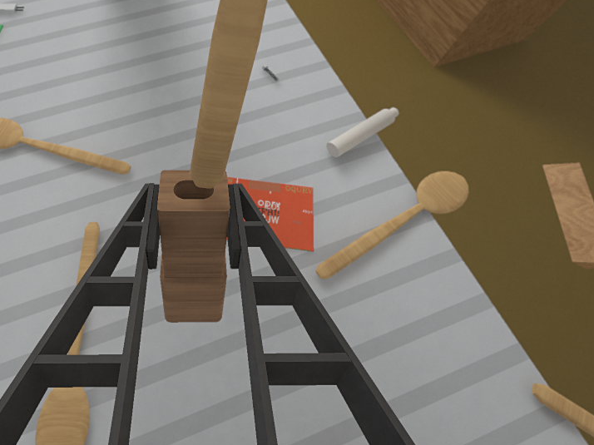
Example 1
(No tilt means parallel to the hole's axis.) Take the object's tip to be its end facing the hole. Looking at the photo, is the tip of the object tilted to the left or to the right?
To the left.

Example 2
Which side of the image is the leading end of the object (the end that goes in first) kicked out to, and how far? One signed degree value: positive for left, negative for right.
7°

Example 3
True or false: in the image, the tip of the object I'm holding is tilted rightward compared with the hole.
False

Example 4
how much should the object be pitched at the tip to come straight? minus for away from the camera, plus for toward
+2°

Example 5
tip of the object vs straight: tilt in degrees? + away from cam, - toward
+2°

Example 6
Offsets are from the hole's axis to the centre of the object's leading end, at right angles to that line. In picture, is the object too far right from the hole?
Yes

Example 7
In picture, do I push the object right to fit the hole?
No
